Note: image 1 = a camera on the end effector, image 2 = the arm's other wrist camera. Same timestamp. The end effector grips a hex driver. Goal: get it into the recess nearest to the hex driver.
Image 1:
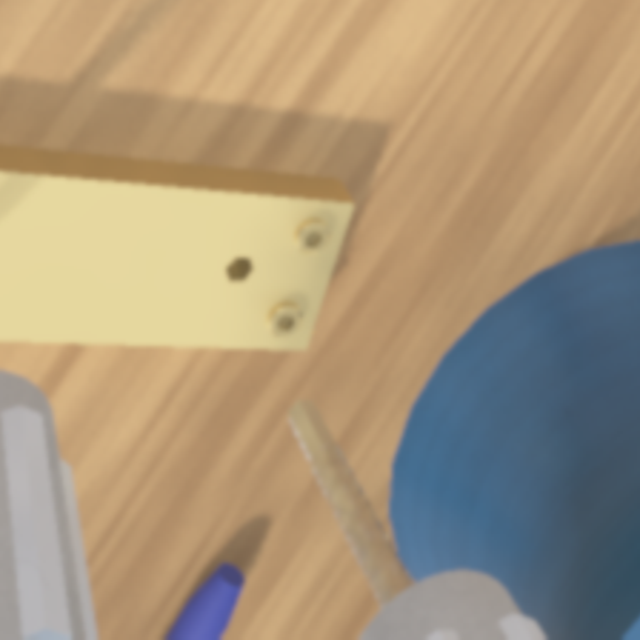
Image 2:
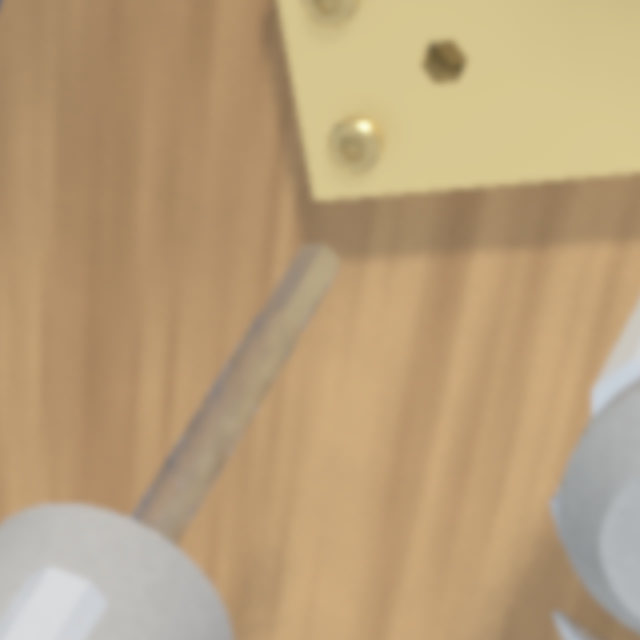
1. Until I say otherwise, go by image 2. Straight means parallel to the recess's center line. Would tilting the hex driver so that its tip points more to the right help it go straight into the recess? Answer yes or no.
yes
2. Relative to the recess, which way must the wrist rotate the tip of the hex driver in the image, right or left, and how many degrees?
Right, 2 degrees
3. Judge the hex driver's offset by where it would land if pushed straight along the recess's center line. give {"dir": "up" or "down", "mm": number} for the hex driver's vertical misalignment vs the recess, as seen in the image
{"dir": "down", "mm": 1.8}
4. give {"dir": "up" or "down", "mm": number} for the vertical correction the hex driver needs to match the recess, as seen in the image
{"dir": "up", "mm": 1.8}
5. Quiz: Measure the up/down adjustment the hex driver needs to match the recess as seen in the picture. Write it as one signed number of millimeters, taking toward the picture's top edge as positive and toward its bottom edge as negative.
+1.8 mm
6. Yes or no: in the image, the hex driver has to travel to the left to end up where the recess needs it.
Yes
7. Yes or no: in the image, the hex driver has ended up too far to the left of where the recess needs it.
No
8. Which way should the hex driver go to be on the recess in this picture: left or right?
left
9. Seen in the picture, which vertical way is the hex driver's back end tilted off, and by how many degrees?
Down, 5°
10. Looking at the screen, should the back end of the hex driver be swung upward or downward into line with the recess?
upward
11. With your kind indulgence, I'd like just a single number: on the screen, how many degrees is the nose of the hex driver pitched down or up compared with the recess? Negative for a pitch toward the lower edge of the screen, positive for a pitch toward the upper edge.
+5°
